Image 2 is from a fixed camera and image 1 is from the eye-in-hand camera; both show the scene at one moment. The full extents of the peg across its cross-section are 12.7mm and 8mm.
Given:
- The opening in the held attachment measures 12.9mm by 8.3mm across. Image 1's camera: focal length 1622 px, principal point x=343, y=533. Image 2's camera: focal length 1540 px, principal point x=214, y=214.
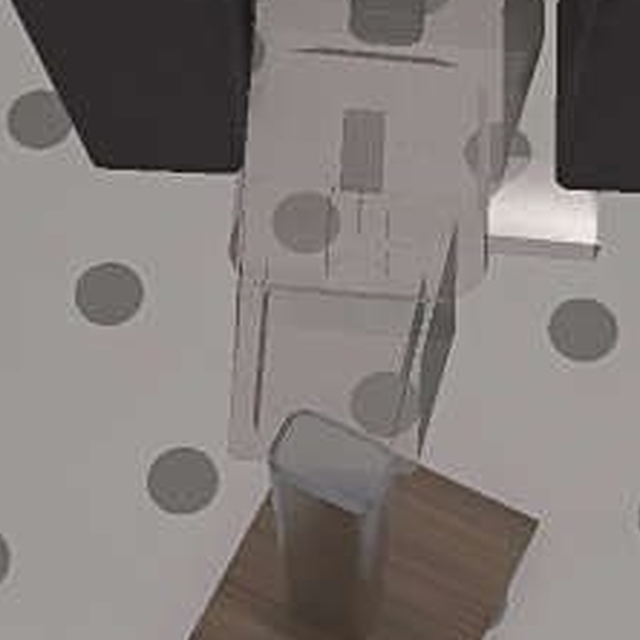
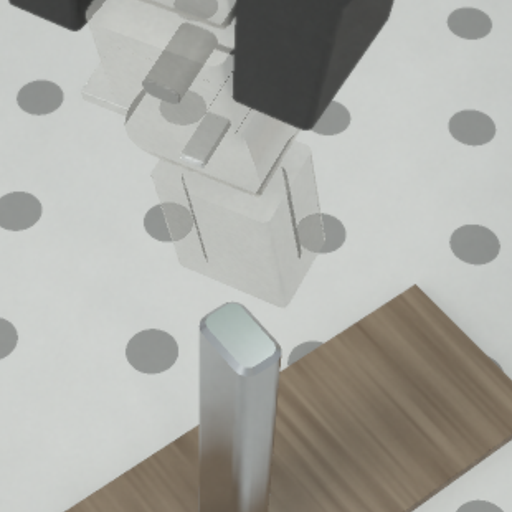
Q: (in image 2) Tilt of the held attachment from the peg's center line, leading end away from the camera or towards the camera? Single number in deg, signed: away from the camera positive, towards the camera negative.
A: 6
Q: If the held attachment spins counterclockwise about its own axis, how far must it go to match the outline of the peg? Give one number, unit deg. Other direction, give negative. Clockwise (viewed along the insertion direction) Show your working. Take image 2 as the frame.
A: Across its leading end, its midline runs from x=198, y=229 to x=307, y=274
Matched to the peg, that would run from x=215, y=212 to x=290, y=292
So it's rolled about 24° counterclockwise
Answer: -24
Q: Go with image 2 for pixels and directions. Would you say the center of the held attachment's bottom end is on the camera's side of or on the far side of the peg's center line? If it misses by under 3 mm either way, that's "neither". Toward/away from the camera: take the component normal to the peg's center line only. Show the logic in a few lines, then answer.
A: Image 2: leading end at x=252, y=251, peg at x=240, y=335
Image 1: leading end at x=325, y=408, peg at x=331, y=457
Let g be the gap along the axis, d the offset away from image 2's camera, and s the offset to the right in image 2
s ≈ 1.1 mm
In image 2 it looks 11.4 mm out along the axis: 0.54 g + 0.84 d = 11.4
In image 1 it looks 4.5 mm out along the axis: 0.33 g - 0.87 d - 0.36 s = 4.5
Solving: g = 18.8 mm, d = 1.5 mm
Answer: neither
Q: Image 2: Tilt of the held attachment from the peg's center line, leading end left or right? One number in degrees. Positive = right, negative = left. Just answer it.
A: 8
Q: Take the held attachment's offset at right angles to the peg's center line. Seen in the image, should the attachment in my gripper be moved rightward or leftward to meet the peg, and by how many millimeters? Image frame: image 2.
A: Leftward, 1.1 mm
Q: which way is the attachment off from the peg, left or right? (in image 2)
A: right
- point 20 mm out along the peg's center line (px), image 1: x=330, y=385
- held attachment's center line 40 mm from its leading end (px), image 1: x=372, y=118
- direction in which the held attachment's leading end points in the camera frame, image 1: [-0.09, 0.43, 0.90]
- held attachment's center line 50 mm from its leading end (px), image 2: x=197, y=25
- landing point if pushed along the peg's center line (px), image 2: x=248, y=327
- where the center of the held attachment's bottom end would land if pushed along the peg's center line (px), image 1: x=327, y=474
